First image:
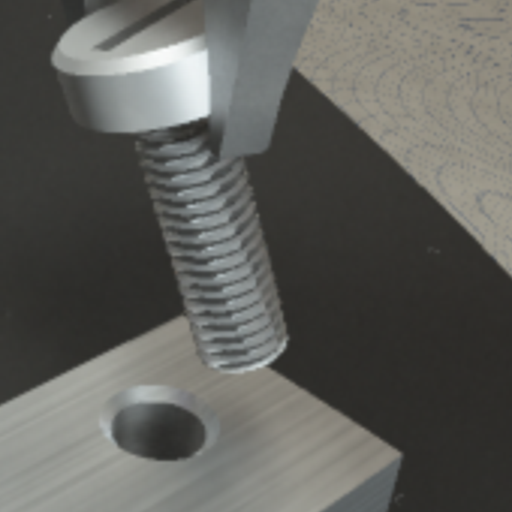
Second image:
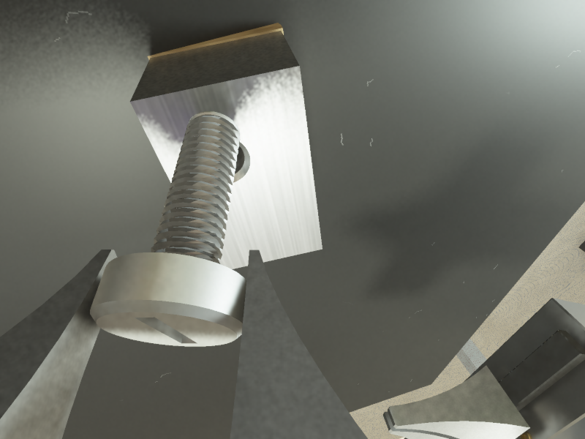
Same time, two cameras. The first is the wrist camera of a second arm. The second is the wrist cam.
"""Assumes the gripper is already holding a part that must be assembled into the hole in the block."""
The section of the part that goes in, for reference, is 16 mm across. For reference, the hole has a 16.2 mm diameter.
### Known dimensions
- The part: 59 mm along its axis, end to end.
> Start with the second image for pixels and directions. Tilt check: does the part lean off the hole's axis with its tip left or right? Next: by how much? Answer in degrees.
Right, 8.5 degrees
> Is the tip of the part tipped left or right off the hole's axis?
Right
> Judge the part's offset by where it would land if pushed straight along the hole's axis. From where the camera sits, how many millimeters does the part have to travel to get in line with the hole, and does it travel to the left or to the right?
2.3 mm, to the right
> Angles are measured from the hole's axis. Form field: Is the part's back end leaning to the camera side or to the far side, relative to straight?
The back end leans 16.3° to the far side.
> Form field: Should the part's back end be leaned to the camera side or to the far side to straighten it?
The back end should be leaned 16.3° to the camera side.
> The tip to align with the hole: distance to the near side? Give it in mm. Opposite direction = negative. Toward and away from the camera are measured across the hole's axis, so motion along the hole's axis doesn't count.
-16.6
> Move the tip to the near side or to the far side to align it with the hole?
Far side
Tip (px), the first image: [243, 346]
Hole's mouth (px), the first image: [159, 421]
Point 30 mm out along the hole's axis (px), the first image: [172, 264]
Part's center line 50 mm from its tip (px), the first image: [165, 73]
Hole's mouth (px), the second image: [221, 161]
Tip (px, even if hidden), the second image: [214, 131]
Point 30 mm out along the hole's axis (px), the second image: [222, 218]
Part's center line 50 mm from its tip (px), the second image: [178, 291]
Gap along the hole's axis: 9.5 mm
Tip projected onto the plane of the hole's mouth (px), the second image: [214, 116]
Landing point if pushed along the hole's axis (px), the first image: [236, 391]
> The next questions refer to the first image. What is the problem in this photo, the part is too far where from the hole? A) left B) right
B
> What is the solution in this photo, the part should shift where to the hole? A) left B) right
A
